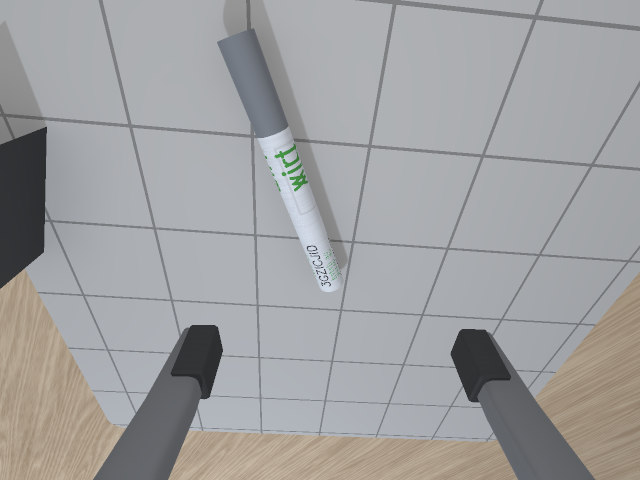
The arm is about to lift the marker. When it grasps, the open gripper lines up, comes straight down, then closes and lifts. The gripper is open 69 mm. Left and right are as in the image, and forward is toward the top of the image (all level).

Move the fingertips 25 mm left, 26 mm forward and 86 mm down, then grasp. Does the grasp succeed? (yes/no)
no

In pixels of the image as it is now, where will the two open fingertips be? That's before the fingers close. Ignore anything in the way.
(205, 153) and (351, 157)
